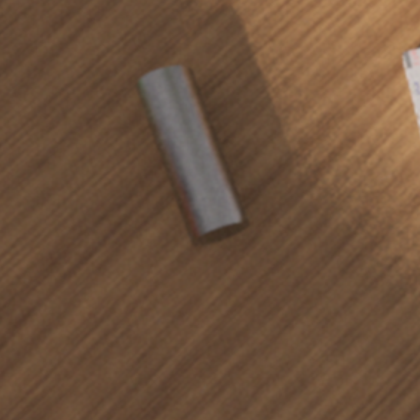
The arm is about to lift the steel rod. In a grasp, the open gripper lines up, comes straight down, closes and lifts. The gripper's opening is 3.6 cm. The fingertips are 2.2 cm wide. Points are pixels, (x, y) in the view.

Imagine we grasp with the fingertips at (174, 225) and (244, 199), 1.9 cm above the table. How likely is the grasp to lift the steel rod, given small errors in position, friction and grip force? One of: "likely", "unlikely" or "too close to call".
too close to call
